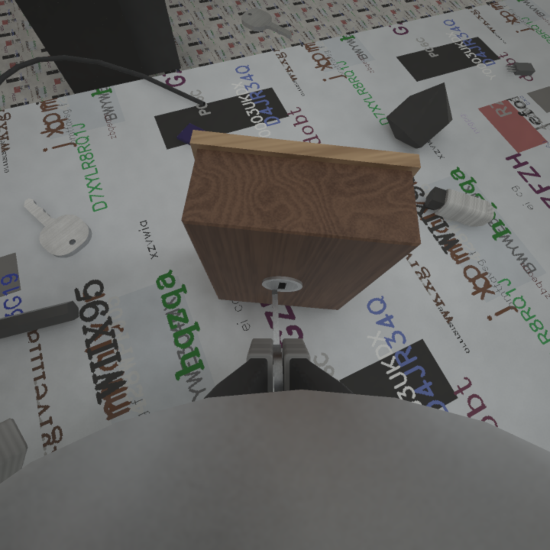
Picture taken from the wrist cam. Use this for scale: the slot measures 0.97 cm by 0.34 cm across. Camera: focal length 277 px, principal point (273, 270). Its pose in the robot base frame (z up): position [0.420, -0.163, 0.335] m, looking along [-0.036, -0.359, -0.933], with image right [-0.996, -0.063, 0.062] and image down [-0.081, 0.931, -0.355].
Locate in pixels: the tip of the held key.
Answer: (274, 291)
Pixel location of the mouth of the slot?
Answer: (282, 285)
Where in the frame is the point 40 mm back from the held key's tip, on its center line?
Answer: (277, 377)
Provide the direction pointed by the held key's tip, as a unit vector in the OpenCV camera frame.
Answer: [-0.03, -0.92, 0.39]
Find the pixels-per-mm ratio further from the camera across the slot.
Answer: 0.7
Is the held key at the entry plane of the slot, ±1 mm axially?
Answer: Yes
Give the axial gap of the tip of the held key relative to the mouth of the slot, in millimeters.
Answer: 0.3 mm
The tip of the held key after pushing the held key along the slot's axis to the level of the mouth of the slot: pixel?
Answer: (274, 290)
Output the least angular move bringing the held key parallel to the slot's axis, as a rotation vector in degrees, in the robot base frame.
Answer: [-2, 0, -6]
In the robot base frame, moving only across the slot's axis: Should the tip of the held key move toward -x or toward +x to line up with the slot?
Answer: -x
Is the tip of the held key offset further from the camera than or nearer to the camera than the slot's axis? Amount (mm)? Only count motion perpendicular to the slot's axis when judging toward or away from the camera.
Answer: Further, 8.6 mm
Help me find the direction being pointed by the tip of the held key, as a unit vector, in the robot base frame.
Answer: [0.09, -0.99, -0.04]
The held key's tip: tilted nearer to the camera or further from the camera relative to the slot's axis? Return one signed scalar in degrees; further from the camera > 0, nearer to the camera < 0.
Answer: 1.7
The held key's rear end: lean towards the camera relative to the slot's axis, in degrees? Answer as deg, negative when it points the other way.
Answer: 1.7
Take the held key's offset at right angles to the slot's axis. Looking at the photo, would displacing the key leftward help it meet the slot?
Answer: No
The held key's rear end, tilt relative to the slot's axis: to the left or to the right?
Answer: Right
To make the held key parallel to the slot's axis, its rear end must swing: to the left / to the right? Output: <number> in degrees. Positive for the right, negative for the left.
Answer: -6.3
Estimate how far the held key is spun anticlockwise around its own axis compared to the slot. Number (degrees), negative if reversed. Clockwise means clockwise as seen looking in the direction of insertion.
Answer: 3.6
